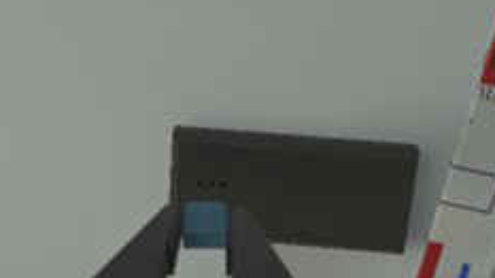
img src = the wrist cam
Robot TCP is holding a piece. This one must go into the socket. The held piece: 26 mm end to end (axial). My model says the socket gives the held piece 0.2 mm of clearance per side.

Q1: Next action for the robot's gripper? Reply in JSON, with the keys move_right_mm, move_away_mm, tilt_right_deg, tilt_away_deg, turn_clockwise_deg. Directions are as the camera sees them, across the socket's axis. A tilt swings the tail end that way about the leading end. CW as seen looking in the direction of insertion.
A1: {"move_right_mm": 0.6, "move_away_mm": -1.5, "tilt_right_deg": -4, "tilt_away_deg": 4, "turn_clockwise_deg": 3}

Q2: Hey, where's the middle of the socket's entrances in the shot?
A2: (212, 184)

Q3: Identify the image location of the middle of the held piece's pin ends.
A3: (205, 201)

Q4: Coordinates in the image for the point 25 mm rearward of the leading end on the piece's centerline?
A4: (204, 238)

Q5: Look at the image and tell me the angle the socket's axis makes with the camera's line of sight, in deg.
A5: 19 degrees

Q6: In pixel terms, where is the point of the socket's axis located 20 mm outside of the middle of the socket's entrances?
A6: (204, 215)

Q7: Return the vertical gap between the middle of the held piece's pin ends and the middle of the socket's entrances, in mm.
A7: 8.1 mm

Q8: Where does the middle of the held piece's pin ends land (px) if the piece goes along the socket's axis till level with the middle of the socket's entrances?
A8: (208, 190)
